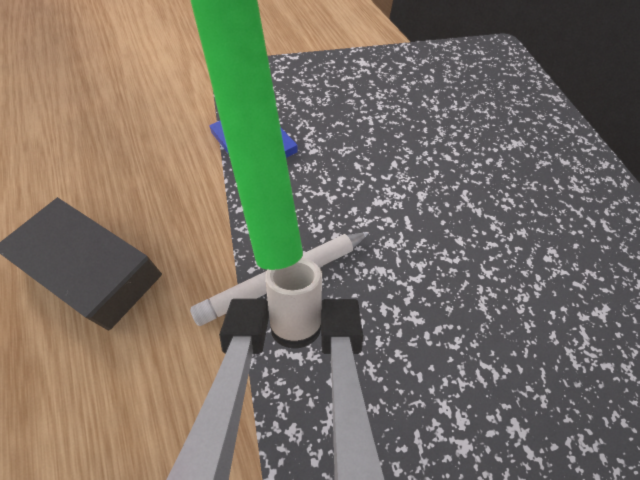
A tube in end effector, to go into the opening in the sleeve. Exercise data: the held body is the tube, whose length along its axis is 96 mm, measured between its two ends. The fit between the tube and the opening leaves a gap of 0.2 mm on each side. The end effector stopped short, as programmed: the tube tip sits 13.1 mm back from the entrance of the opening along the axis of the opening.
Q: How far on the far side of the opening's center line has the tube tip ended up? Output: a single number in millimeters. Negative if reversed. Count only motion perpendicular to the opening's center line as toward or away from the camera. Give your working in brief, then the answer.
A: Tip at [279, 256], opening at [293, 273]
Gap along the axis ≈ 13.1 mm
Pushed straight in, it lands at [282, 297]
Its miss has a component of 22.8 px toward the camera
Scale that way ≈ 2.63 px/mm
Offset = 22.8 / 2.63 = 8.7 mm
Answer: -8.7
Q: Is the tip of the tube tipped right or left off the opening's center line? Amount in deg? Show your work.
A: Tip at [279, 256]
30 mm back along its center line: [251, 124]
If it were straight, that would be at [270, 129]
The difference has a component of 20.5 px left
At about 5.37 px/mm, that's 20.5 / 5.37 = 3.8 mm
Its back end leans asin(3.8 / 30) = 7° that way, so its tip points right
Answer: right, 7°
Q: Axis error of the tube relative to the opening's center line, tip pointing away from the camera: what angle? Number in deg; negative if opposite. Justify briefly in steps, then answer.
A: If it were straight, the tube would be seen about 51° from end-on
It's seen about 62° from end-on
Its back end leans 62 - 51 = 11° away from the camera, so its tip points toward the camera
Answer: -11
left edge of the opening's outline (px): [272, 275]
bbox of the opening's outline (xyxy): [272, 260, 314, 288]
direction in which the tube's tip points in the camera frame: [0.13, 0.89, 0.44]
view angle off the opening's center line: 48°
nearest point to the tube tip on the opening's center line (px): [292, 234]
